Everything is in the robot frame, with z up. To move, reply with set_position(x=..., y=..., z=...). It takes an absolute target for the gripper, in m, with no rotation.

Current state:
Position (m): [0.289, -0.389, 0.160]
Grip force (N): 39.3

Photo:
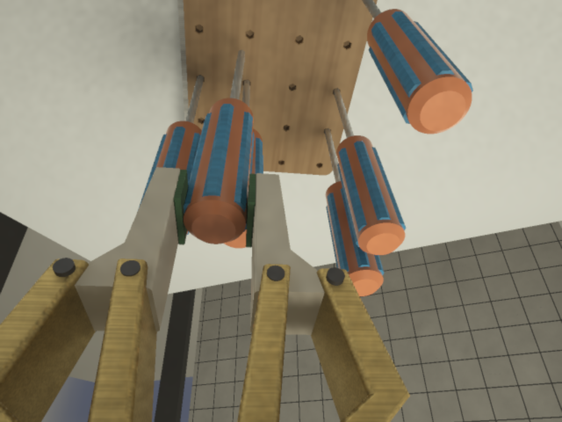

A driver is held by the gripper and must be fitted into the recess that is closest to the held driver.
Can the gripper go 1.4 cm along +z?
set_position(x=0.289, y=-0.389, z=0.174)
